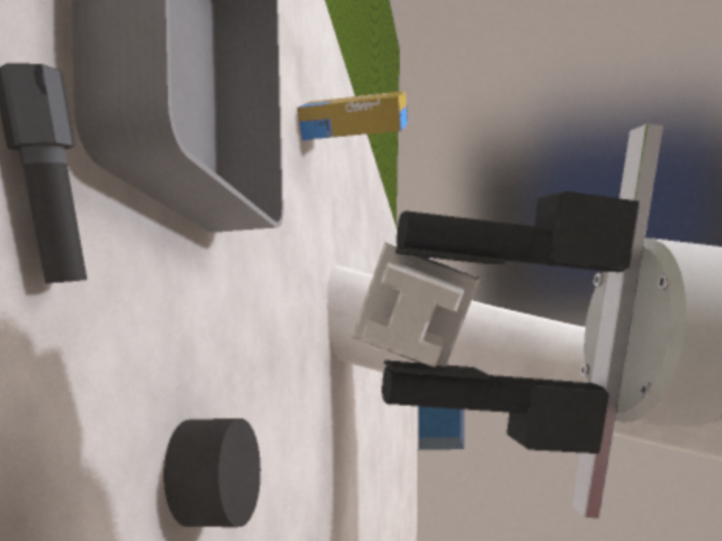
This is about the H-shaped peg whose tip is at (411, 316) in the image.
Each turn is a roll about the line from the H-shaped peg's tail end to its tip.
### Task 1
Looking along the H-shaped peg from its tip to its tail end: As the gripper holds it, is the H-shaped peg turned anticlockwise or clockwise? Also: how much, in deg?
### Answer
15° clockwise

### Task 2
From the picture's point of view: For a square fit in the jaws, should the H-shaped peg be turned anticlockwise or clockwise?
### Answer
Anticlockwise
